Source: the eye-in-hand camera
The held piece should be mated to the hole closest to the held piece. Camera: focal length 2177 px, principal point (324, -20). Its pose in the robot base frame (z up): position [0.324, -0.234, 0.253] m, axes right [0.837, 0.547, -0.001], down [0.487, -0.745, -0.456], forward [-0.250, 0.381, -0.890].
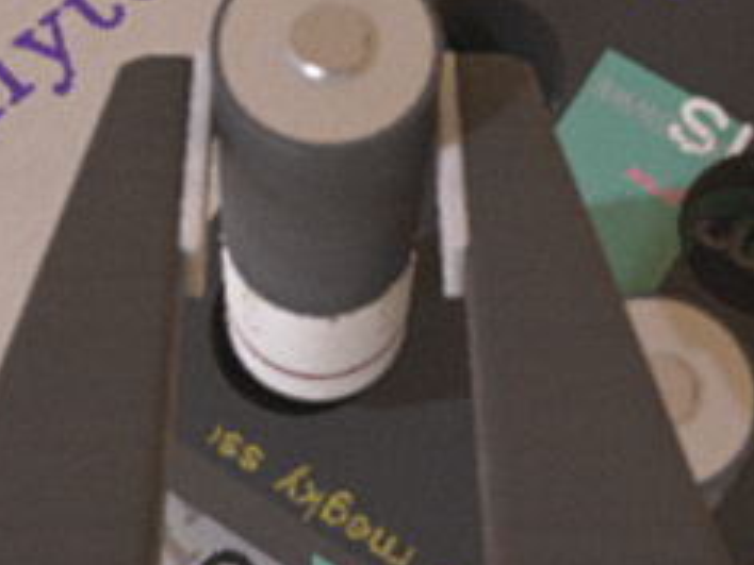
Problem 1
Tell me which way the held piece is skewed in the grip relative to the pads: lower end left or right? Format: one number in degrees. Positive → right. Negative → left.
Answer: -1

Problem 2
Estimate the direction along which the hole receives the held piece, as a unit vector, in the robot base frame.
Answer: [0.00, 0.00, -1.00]

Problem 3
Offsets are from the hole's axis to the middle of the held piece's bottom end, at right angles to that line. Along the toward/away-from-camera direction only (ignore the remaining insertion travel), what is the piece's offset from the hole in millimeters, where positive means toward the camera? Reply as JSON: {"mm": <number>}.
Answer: {"mm": 1.2}

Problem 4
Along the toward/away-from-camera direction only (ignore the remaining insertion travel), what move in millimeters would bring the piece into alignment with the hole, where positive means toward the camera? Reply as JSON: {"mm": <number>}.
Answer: {"mm": -1.2}

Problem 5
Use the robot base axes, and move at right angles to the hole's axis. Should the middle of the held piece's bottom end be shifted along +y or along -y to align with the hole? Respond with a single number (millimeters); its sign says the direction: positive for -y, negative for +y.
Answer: 0.0

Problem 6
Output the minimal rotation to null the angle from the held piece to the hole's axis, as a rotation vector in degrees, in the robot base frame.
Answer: [1, -1, 0]

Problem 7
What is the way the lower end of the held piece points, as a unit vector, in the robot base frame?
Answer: [-0.01, -0.01, -1.00]

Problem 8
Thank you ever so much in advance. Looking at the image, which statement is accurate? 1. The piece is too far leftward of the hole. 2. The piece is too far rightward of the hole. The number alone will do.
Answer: 2

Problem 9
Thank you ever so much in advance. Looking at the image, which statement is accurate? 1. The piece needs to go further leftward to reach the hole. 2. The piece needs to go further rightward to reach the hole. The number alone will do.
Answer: 1

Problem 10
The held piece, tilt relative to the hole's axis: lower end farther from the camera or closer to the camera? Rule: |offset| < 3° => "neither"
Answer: neither

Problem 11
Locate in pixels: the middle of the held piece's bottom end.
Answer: (317, 313)

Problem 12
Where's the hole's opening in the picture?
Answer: (300, 326)

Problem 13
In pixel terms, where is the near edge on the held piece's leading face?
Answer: (319, 399)

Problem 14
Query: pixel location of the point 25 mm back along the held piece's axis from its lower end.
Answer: (320, 228)

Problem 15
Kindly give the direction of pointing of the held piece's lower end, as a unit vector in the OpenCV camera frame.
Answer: [-0.01, 0.46, 0.89]

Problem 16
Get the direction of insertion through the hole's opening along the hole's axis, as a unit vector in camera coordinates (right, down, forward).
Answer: [0.00, 0.46, 0.89]

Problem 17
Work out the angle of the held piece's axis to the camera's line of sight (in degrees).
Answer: 18

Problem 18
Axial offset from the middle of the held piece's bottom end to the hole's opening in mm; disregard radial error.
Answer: 7.8 mm

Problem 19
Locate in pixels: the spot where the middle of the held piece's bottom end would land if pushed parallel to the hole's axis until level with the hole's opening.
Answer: (317, 337)
